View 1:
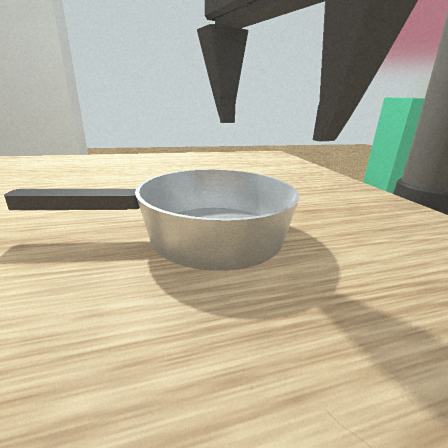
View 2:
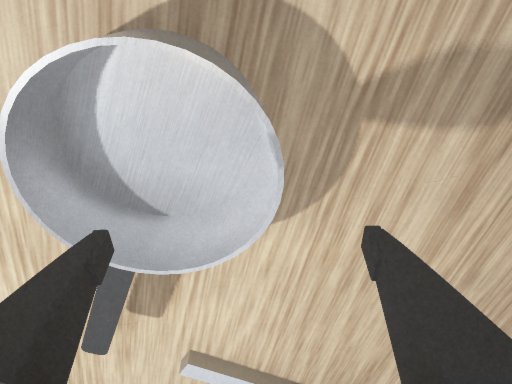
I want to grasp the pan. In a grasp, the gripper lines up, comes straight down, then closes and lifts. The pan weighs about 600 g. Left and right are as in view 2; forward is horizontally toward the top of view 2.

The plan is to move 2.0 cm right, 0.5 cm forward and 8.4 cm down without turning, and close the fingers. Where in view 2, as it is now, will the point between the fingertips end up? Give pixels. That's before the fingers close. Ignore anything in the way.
(274, 134)

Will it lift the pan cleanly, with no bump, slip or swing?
No.

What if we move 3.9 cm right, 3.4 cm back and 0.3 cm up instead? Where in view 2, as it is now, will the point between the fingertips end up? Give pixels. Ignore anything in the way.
(319, 294)

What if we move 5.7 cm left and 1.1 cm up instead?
(98, 257)

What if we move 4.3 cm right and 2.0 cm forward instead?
(341, 200)

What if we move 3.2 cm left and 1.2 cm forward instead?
(159, 216)
